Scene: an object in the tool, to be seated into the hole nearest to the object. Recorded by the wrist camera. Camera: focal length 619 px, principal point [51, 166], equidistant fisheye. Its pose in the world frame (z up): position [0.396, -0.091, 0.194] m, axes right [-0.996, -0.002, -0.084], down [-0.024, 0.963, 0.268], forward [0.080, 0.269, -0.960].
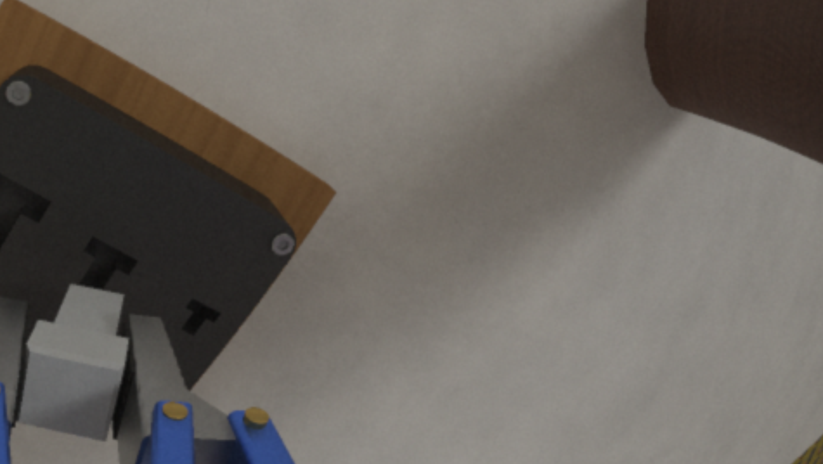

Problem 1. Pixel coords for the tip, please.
[92, 313]

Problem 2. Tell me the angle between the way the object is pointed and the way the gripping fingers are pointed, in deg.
11 degrees

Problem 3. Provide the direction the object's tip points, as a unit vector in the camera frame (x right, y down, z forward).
[0.18, -0.19, 0.97]

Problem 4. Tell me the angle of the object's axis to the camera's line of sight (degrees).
25 degrees

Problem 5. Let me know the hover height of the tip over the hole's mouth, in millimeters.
18.9 mm

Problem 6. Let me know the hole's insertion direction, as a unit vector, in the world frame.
[0.00, 0.00, -1.00]

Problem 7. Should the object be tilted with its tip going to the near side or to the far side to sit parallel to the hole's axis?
near side

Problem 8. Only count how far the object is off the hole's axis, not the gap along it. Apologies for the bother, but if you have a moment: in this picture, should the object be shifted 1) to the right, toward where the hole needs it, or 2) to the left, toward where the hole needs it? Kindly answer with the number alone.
1

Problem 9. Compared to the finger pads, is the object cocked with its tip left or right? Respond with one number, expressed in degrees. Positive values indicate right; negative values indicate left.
+9

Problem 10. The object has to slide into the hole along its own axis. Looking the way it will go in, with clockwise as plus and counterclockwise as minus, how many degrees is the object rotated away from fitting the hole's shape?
-21°

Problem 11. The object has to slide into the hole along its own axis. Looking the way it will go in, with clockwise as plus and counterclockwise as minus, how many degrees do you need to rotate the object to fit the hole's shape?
+21°

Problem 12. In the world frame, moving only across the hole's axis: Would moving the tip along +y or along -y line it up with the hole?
-y

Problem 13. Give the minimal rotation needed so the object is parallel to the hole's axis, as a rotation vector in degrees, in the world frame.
[-5, -6, 0]

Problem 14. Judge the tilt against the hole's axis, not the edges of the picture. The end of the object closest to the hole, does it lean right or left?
It leans right.

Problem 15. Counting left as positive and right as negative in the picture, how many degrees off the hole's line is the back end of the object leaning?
6°

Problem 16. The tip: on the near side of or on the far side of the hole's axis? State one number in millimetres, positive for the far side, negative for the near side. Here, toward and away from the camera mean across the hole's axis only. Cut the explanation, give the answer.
+3.6

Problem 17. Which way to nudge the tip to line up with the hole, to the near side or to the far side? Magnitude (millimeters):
near side, 3.6 mm
